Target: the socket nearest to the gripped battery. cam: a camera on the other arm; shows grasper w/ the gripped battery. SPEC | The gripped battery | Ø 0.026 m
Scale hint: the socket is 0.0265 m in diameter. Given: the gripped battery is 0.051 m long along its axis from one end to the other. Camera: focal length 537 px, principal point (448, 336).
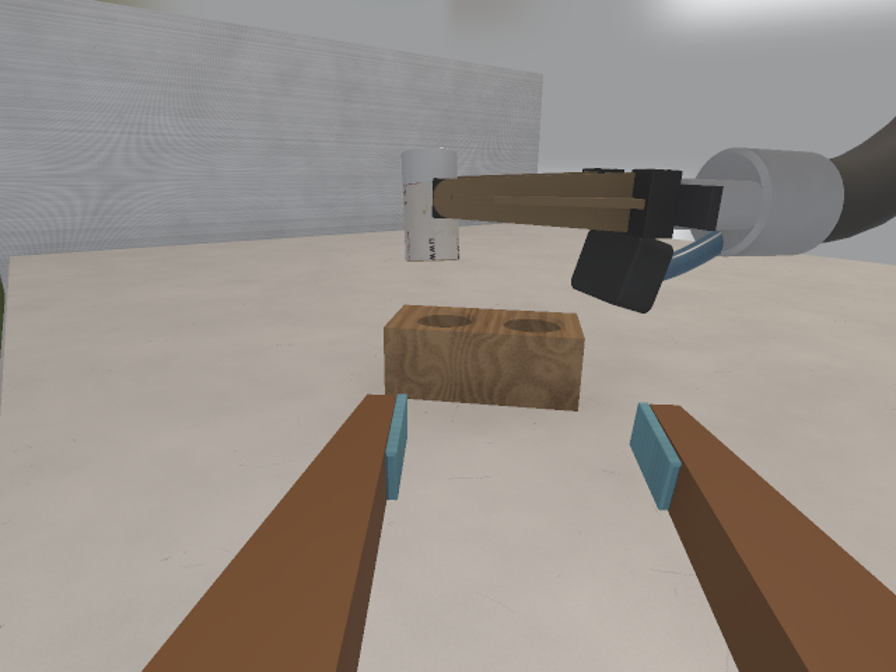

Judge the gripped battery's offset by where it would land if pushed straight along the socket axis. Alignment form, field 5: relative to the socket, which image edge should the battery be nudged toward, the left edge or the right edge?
Right edge

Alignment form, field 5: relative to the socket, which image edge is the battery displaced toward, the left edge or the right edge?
Left edge

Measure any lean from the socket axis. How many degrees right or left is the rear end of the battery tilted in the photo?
2.5° left.

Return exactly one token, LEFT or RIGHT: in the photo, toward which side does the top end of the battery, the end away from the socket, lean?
LEFT

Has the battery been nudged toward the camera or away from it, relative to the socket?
Away from it

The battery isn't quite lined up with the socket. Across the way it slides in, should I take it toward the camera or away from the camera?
toward

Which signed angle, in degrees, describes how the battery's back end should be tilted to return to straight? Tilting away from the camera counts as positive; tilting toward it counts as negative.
-10.3°

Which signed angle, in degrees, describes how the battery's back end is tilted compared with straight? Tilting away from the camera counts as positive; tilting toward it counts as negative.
+10.3°
